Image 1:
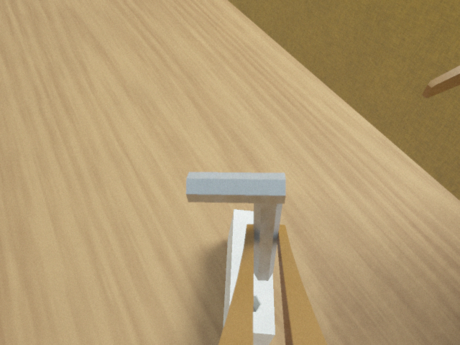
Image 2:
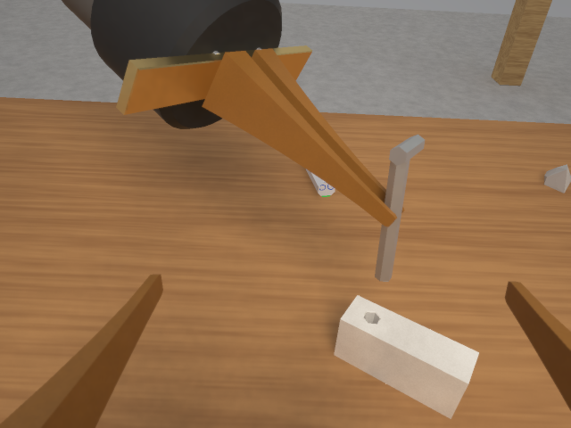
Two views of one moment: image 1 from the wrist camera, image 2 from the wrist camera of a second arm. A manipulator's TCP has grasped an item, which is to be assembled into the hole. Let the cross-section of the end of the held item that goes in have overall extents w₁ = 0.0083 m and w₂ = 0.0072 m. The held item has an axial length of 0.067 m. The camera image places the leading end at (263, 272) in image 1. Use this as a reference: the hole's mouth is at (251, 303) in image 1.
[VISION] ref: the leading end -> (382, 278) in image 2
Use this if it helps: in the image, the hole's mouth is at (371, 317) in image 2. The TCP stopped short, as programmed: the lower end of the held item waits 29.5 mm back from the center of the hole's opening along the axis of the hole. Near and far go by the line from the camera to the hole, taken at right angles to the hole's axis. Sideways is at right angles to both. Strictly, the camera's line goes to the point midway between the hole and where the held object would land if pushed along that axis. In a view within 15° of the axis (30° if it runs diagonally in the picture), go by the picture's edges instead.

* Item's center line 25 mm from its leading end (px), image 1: (264, 247)
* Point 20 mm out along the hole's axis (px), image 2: (378, 290)
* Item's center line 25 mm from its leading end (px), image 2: (389, 232)
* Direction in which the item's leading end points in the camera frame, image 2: [-0.03, 0.91, 0.42]
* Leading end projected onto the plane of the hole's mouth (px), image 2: (373, 318)
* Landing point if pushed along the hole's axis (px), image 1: (251, 301)

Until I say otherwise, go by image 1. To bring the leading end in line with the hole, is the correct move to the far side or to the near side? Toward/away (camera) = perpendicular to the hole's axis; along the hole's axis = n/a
Near side

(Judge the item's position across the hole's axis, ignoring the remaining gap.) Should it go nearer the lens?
Yes

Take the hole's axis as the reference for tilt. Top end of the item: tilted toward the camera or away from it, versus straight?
Toward

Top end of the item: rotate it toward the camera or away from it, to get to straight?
Away

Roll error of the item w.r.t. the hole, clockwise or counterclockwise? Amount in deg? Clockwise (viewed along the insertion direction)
0°
